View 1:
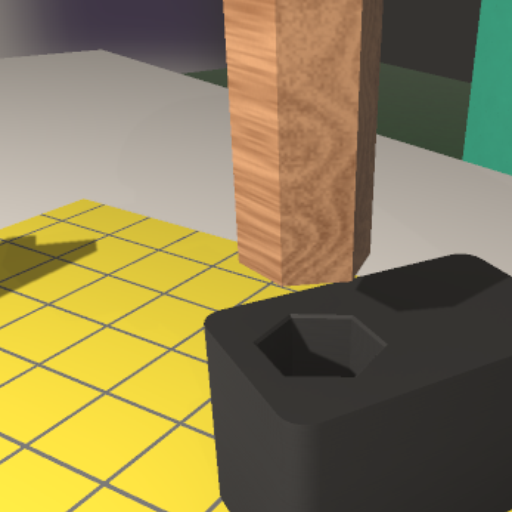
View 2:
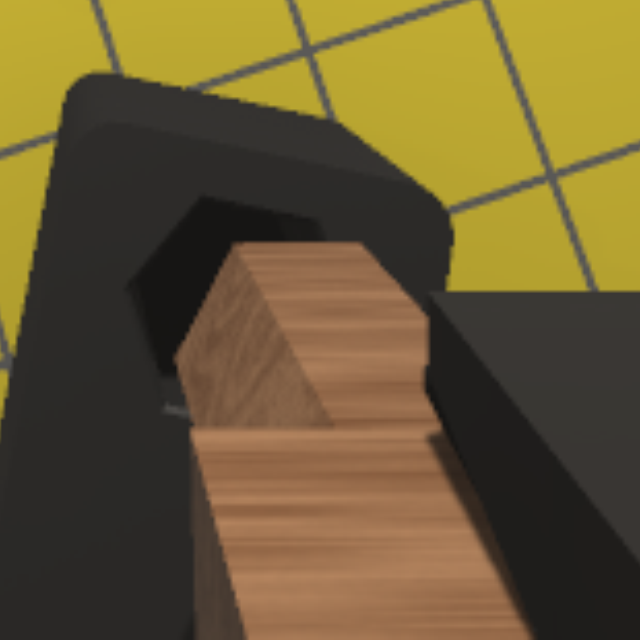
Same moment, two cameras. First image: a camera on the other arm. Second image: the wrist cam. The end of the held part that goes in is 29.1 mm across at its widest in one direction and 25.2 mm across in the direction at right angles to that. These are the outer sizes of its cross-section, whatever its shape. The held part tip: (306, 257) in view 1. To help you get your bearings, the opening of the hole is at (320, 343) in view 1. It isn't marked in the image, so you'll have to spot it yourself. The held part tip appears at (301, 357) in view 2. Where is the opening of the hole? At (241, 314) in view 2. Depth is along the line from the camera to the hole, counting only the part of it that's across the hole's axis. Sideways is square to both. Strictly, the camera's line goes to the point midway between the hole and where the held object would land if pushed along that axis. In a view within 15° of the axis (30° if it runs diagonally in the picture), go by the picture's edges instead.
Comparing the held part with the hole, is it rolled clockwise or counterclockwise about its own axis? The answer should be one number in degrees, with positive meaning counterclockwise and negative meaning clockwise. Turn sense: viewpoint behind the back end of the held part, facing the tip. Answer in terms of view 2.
12.3
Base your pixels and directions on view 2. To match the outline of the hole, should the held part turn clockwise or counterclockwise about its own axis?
Clockwise
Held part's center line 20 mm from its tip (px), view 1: (305, 167)
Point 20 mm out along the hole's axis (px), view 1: (321, 264)
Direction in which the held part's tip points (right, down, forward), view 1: [-0.06, 0.85, 0.53]
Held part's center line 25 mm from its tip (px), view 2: (346, 437)
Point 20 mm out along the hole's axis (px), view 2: (265, 364)
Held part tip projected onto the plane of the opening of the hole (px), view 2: (273, 307)
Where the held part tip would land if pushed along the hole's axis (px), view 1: (306, 337)
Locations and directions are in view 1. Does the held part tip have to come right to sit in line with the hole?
Yes
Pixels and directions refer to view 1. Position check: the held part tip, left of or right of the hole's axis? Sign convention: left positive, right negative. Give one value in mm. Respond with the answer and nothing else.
3
